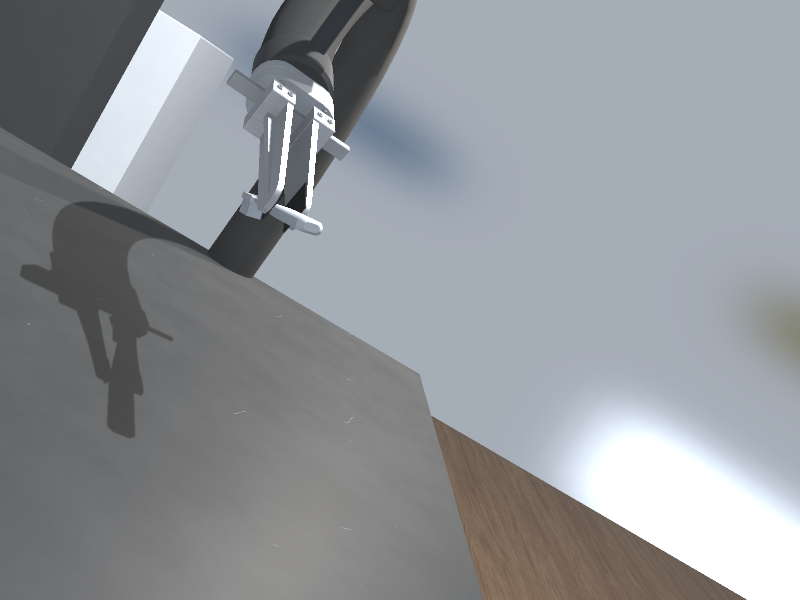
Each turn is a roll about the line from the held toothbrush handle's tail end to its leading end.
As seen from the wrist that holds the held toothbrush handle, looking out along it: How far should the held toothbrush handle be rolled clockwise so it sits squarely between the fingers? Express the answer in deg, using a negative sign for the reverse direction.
-14
